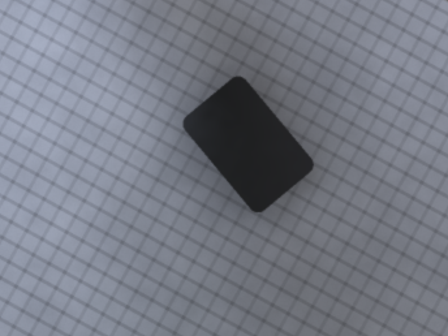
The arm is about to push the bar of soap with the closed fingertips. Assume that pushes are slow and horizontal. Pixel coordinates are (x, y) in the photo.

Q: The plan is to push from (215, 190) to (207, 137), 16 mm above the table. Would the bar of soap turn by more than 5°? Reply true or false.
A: true

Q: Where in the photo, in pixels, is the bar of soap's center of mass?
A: (248, 145)

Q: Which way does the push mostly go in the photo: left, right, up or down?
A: up
